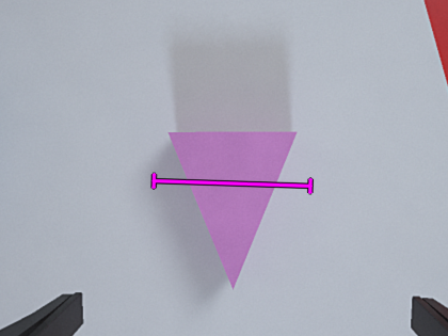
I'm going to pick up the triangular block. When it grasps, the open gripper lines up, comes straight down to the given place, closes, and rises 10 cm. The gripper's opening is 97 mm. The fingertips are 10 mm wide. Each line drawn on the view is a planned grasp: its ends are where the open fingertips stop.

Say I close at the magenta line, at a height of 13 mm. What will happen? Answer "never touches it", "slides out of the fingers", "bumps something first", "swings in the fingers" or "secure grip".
secure grip
